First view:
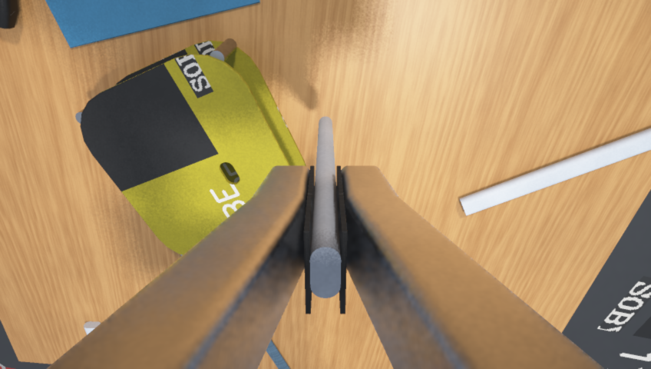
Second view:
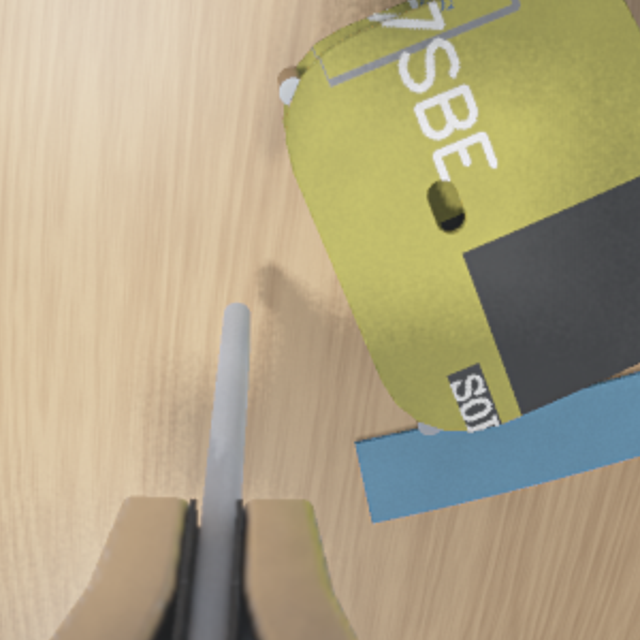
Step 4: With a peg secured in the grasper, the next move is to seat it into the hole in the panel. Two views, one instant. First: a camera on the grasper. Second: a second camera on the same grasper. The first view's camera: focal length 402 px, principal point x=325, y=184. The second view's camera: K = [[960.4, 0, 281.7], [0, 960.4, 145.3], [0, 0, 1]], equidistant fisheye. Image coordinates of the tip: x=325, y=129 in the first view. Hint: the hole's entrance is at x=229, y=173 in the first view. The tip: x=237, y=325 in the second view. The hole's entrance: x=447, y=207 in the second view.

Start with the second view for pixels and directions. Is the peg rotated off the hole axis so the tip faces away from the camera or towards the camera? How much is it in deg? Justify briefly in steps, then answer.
Tip at x=237, y=325
50 mm back along its center line: x=222, y=504
If it were straight, that would be at x=228, y=460
The difference has a component of 44.4 px away from the camera
At about 6.59 px/mm, that's 44.4 / 6.59 = 6.7 mm
Its rear end leans asin(6.7 / 50) = 8° that way, so its tip points towards the camera
Answer: towards, 8 degrees
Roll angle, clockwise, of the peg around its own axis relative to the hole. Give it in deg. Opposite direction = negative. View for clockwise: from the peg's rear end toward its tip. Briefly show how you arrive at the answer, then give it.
Across its tip, its midline runs from x=224, y=325 to x=250, y=325
Matched to the hole, that would run from x=225, y=330 to x=249, y=321
So it's rolled about 23° clockwise
Answer: +23
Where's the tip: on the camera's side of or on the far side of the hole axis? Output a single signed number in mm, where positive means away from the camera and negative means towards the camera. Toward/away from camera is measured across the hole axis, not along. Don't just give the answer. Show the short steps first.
The second view: tip at x=237, y=325, hole at x=447, y=207
The first view: tip at x=325, y=129, hole at x=229, y=173
Let g be the gap along the axis, d the offset away from the second view's camera, and s the offset to the right in the second view
s ≈ -41.8 mm
In the second view it looks -6.2 mm out along the axis: 0.3 g + 0.87 d + 0.38 s = -6.2
In the first view it looks -28.0 mm out along the axis: 0.54 g - 0.62 d + 0.57 s = -28.0
Solving: g = 3.6 mm, d = 9.9 mm
Answer: +9.9
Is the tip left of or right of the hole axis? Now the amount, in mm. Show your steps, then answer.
Tip at x=237, y=325, hole at x=447, y=207
Gap along the axis ≈ 3.9 mm
Pushed straight in, it lands at x=238, y=318
Its miss has a component of 232.1 px left
Scale that way ≈ 5.56 px/mm
Offset = 232.1 / 5.56 = 41.7 mm
Answer: left, 41.7 mm
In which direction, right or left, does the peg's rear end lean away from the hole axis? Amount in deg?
left, 3 degrees
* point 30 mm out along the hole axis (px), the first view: x=208, y=218
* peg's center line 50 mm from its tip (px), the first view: x=325, y=183
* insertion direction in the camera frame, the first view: [0.02, -0.51, 0.86]
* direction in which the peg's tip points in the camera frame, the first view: [0.00, -0.38, 0.92]
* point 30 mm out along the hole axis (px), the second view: x=484, y=254
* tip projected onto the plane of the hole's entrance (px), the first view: x=325, y=125
